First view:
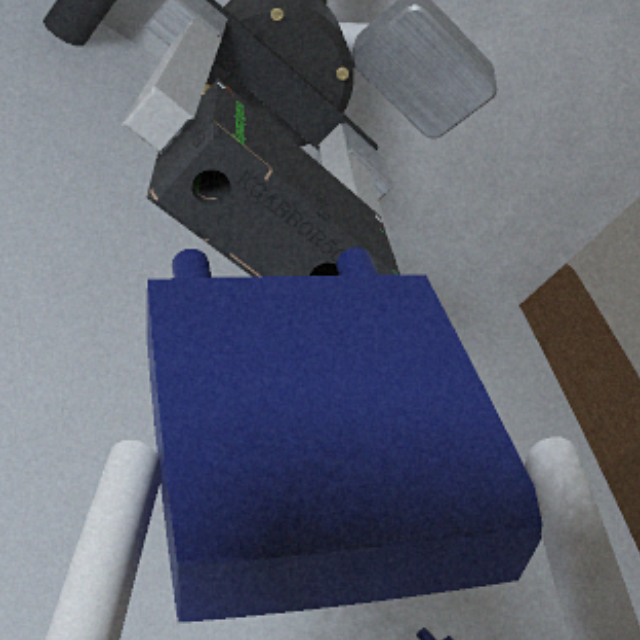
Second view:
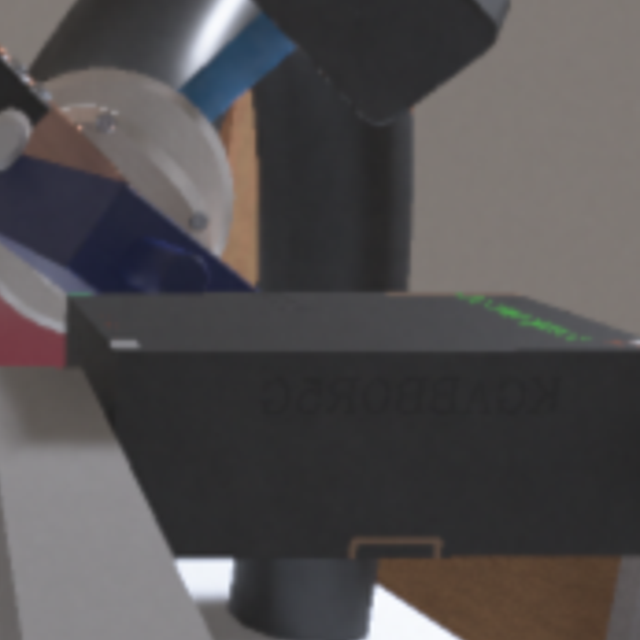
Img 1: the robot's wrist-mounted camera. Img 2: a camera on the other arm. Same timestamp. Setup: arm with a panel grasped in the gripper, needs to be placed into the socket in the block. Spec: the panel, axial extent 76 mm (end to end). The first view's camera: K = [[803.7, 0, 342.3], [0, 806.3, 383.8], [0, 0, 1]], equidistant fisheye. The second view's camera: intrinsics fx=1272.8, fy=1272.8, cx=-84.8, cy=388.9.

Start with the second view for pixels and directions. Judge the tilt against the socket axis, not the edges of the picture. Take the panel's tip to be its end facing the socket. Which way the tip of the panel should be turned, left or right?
It should be turned to the left.

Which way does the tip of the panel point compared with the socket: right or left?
Right
